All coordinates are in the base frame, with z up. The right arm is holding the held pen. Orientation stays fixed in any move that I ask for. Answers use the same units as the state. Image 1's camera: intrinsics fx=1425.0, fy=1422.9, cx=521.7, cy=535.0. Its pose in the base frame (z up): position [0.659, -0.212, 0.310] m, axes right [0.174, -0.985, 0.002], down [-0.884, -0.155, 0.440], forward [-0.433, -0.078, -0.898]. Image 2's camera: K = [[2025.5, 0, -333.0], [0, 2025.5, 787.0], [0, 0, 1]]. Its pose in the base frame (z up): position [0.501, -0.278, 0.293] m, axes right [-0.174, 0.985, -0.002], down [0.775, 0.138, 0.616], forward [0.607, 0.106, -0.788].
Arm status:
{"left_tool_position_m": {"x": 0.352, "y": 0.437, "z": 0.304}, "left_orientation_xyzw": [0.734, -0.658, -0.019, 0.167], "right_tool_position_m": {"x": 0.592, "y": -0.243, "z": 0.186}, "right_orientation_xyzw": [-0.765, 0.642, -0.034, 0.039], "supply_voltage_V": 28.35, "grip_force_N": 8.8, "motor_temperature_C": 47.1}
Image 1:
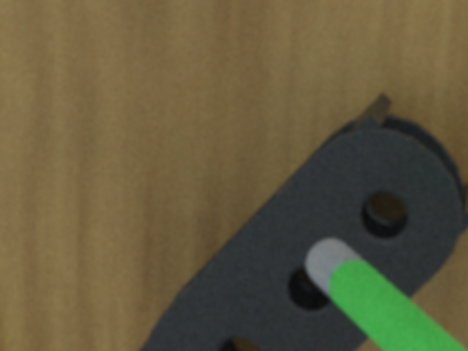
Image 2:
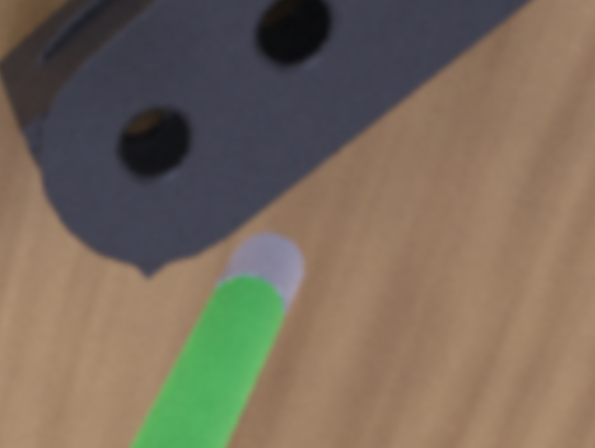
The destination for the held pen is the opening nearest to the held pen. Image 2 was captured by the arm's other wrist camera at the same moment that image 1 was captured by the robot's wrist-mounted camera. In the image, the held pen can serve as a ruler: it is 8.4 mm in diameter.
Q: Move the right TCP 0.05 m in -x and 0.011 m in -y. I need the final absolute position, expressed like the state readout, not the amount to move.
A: {"x": 0.542, "y": -0.254, "z": 0.186}
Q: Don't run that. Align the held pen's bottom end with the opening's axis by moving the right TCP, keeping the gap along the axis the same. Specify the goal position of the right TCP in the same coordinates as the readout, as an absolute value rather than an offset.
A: {"x": 0.592, "y": -0.250, "z": 0.186}
